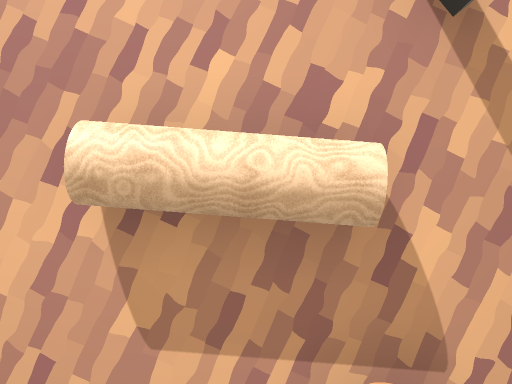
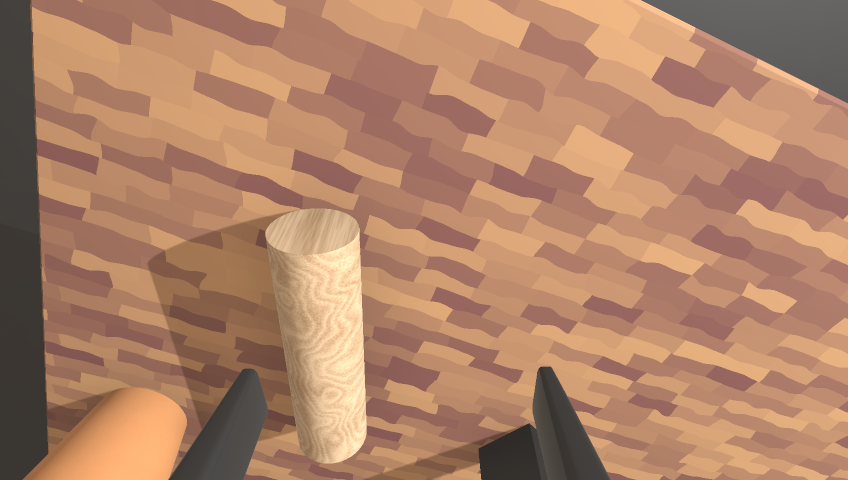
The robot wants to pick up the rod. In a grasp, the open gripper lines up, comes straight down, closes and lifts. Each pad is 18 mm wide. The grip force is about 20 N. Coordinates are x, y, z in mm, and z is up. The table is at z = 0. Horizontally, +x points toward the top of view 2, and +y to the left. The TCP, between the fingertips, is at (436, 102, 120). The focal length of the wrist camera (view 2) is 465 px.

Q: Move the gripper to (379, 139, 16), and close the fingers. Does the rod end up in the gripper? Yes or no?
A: Yes
